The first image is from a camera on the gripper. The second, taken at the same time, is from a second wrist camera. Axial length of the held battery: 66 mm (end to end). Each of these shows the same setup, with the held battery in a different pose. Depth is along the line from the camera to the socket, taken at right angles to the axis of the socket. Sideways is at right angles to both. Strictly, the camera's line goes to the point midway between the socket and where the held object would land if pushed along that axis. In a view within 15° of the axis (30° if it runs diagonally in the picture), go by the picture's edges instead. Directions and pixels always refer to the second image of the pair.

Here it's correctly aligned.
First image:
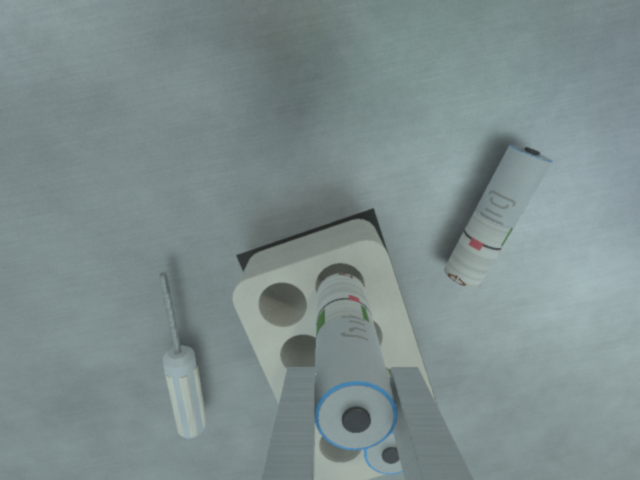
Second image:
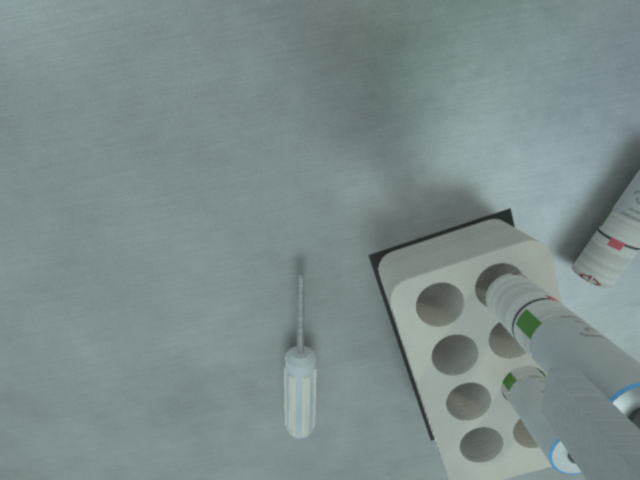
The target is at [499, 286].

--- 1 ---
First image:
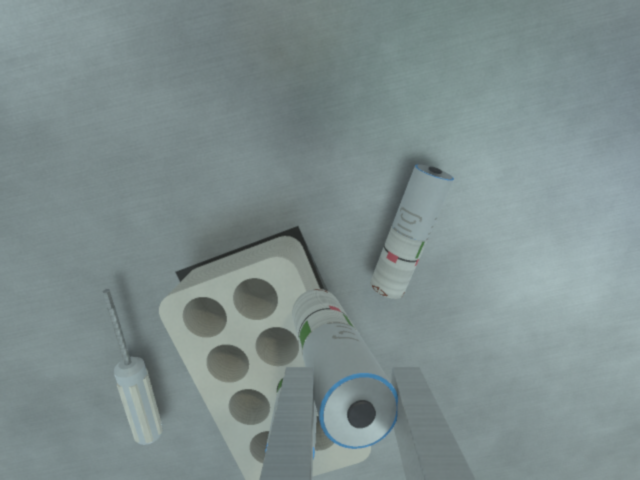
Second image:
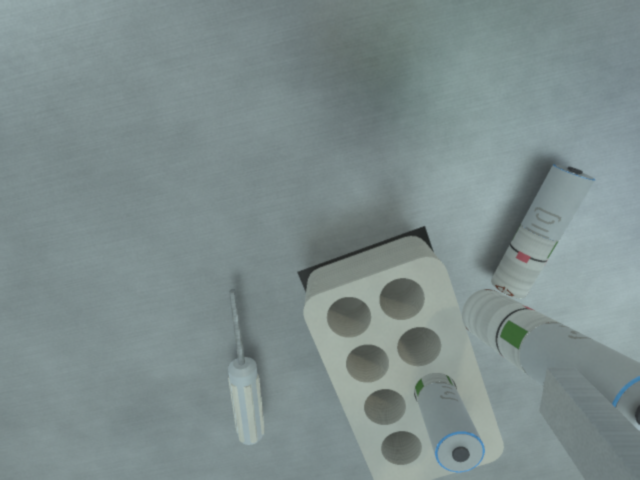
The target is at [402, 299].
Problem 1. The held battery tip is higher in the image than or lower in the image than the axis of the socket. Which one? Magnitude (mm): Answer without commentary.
higher, 4.3 mm
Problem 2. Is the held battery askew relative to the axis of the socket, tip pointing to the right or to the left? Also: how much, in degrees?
left, 11°
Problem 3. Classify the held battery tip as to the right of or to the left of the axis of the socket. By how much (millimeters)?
right, 26.8 mm
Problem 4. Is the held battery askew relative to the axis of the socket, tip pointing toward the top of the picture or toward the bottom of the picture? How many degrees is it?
down, 5°
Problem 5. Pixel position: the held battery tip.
[483, 312]
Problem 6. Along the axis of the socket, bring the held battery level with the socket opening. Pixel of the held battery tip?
[465, 290]
